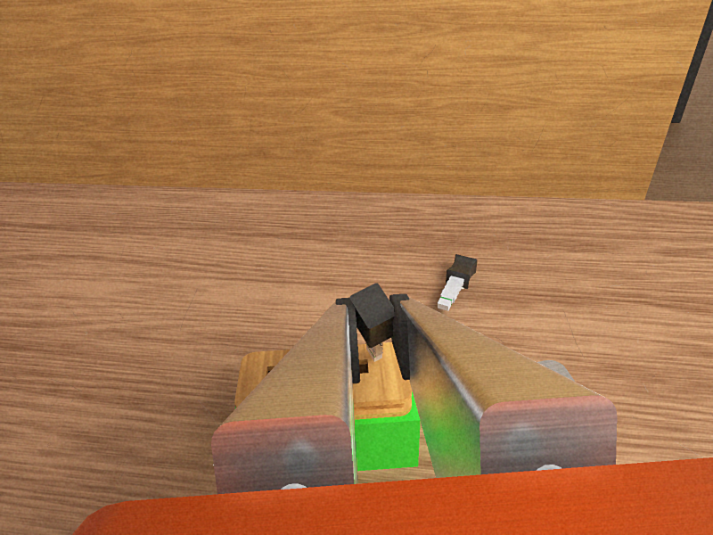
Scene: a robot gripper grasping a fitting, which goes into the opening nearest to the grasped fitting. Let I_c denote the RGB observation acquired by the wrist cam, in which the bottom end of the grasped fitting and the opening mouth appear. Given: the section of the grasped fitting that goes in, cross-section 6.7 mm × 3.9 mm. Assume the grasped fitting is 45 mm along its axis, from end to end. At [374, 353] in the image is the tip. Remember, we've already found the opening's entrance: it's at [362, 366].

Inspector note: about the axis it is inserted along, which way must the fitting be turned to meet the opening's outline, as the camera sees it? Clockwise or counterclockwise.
clockwise

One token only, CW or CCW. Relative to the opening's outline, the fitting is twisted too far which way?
CCW

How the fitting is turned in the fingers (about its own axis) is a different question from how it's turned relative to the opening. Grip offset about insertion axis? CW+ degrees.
-25°

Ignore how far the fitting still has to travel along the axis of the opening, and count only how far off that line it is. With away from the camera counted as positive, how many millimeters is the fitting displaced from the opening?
3.3 mm

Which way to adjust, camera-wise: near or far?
Near.

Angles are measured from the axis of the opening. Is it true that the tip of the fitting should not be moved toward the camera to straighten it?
No

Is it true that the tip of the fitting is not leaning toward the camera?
Yes
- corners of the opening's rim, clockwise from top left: [356, 360], [367, 359], [368, 372], [357, 373]
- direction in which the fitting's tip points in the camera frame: [0.04, 0.51, 0.86]
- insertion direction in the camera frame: [0.05, 0.79, 0.61]
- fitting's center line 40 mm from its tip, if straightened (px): [371, 279]
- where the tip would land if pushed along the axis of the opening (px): [374, 359]
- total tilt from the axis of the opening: 21°
